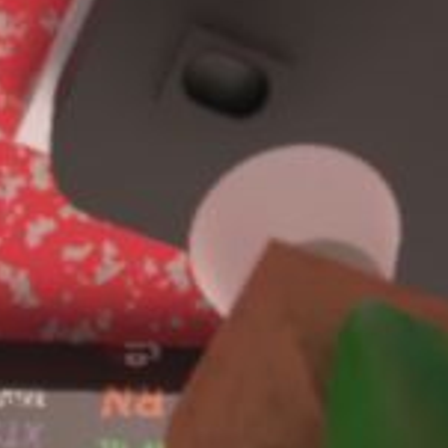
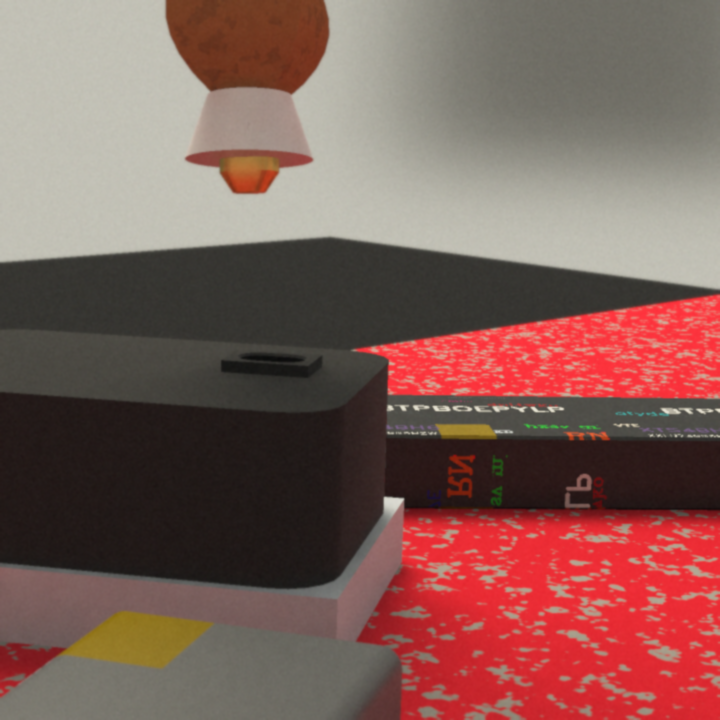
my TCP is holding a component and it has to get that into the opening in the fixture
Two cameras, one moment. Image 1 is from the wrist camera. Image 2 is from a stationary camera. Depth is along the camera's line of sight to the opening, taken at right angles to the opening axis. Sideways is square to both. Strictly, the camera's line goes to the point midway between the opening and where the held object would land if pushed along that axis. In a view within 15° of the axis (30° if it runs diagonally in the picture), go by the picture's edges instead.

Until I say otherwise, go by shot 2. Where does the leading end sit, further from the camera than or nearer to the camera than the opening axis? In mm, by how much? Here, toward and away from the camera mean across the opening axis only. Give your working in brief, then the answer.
Shot 2: leading end at (249, 192), opening at (272, 357)
Shot 1: leading end at (288, 210), opening at (227, 85)
Let g be the gap along the axis, d the offset away from shot 2's camera, and s the offset to the right in shot 2
s ≈ -4.2 mm
In shot 2 it looks 26.3 mm out along the axis: 0.98 g + 0.18 d = 26.3
In shot 1 it looks 14.0 mm out along the axis: 0.26 g + 0.78 d - 0.56 s = 14.0
Solving: g = 25.7 mm, d = 6.4 mm
Final answer: 6.4 mm further
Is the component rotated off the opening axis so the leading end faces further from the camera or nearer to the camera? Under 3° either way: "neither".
Nearer
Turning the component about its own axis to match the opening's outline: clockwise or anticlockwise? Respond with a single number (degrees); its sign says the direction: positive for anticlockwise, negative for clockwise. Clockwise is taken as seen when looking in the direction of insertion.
2
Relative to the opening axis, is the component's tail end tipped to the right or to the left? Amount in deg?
1° left
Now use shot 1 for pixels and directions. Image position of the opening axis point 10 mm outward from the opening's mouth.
(237, 106)
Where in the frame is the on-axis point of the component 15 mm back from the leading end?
(313, 301)
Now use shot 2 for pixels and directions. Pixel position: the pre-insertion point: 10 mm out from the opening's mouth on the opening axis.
(273, 295)
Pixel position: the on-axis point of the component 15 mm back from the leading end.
(249, 99)
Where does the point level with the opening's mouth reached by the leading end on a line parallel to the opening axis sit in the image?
(246, 349)
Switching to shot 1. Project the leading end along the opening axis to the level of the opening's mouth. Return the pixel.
(252, 139)
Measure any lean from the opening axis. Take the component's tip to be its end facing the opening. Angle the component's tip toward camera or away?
away
